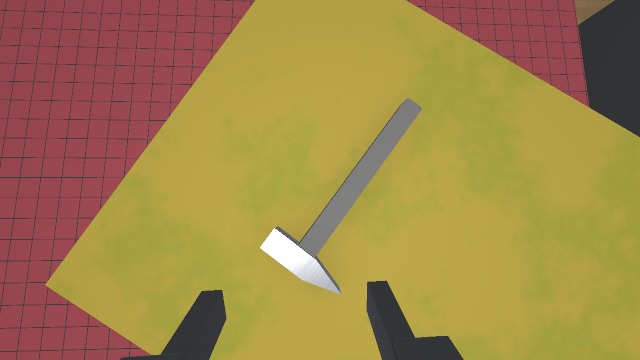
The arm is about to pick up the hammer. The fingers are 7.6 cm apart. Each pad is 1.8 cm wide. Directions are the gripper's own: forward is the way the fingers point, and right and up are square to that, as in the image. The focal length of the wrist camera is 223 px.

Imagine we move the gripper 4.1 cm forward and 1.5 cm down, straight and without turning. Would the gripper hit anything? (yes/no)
no

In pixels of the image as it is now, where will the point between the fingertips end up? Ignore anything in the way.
(300, 274)
